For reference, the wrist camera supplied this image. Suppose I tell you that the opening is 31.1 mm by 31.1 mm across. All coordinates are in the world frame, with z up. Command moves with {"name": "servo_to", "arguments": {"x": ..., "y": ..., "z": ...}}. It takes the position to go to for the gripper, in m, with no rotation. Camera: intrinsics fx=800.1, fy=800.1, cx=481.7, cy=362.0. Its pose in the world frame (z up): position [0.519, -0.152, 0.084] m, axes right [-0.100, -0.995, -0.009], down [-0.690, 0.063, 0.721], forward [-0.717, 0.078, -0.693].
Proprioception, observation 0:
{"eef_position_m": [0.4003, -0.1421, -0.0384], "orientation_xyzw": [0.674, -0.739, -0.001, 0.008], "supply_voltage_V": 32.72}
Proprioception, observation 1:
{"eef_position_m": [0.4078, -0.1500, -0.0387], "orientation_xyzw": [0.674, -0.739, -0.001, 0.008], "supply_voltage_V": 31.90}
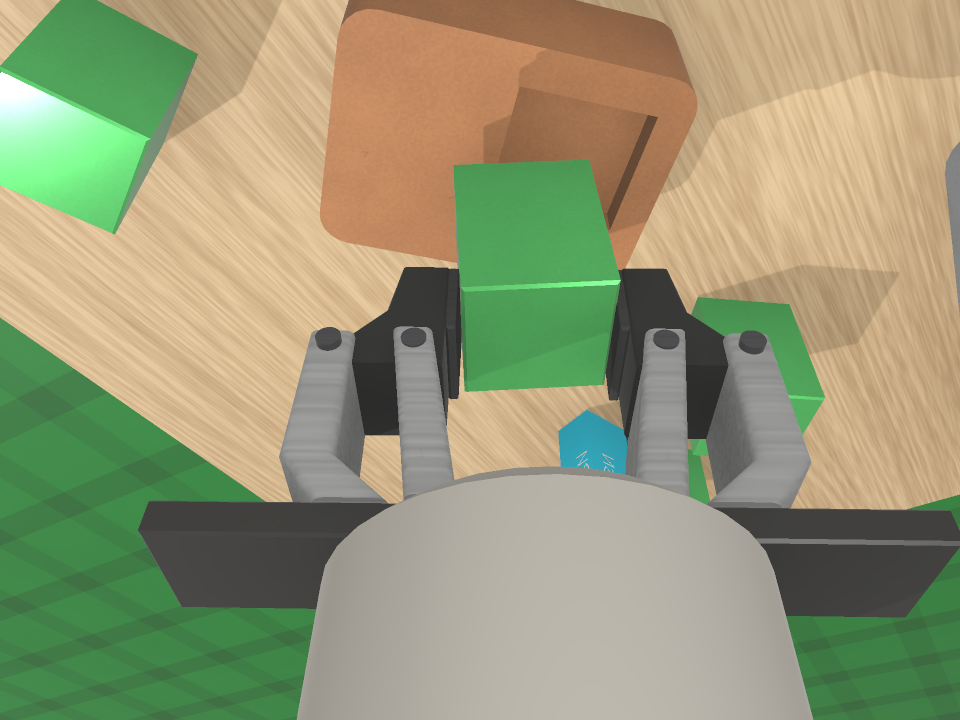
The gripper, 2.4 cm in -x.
{"name": "servo_to", "arguments": {"x": 0.3838, "y": -0.1500, "z": -0.0387}}
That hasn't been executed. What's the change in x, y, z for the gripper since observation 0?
[0.0075, -0.0079, -0.0003]
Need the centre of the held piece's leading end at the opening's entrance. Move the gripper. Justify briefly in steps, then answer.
Now at [0.4078, -0.1500, -0.0387]
Move by [0.0078, -0.0118, -0.0077]
x: 0.4078 + 0.0078 = 0.4156
y: -0.1500 - 0.0118 = -0.1618
z: -0.0387 - 0.0077 = -0.0464
Answer: {"name": "servo_to", "arguments": {"x": 0.4156, "y": -0.1618, "z": -0.0464}}
